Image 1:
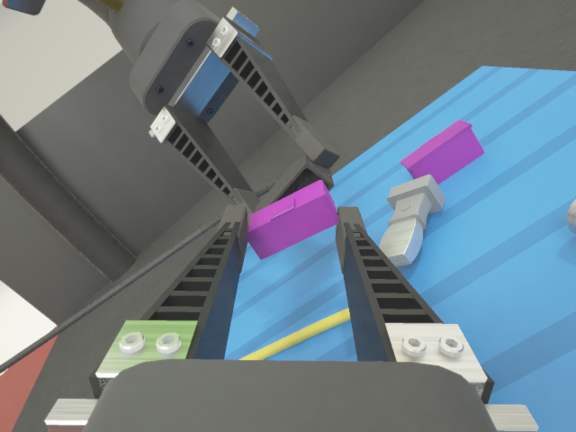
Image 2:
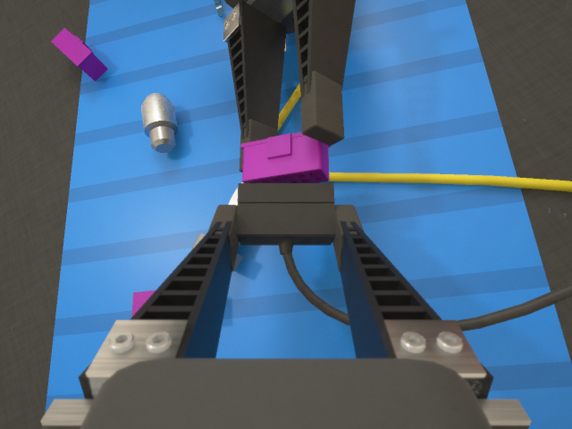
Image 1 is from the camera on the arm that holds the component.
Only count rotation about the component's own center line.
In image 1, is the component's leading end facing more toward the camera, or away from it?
Away
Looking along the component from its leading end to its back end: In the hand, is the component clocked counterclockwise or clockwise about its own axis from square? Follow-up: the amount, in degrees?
Clockwise, 29 degrees
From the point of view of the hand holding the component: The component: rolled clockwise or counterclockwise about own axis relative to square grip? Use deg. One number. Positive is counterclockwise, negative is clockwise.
+29
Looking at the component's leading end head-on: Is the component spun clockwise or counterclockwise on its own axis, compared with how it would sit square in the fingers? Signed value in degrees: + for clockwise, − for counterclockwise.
+29
